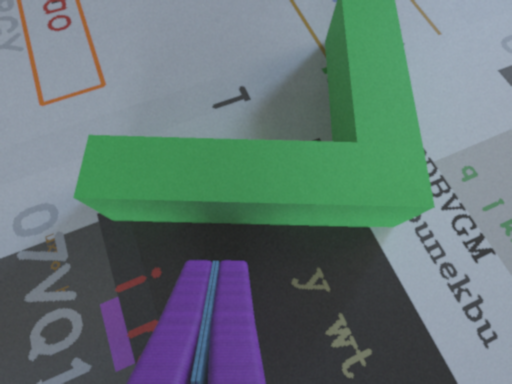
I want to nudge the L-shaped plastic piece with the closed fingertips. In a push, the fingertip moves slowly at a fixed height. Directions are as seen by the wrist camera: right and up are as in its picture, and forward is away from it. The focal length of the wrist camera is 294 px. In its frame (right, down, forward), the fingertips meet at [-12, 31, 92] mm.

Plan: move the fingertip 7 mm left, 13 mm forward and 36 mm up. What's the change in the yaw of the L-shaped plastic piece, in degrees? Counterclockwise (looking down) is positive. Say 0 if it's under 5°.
-16

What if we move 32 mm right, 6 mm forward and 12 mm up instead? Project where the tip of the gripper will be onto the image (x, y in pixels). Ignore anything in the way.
[315, 248]

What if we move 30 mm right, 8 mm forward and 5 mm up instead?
[309, 268]

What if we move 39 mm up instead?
[217, 165]

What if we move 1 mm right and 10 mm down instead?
[222, 321]
